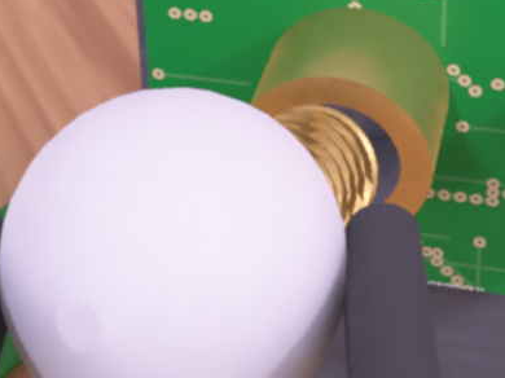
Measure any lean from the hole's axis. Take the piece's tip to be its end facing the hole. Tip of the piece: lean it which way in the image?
Left
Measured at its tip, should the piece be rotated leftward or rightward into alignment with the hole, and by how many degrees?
Leftward, 17.7°
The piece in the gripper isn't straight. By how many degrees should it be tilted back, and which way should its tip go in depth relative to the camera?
14.2°, tip toward the camera
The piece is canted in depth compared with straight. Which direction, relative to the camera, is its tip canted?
Away from the camera
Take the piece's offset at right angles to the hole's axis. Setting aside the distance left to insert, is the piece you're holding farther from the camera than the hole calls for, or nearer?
Nearer
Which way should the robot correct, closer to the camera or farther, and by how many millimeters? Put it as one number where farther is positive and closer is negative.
+4.1 mm
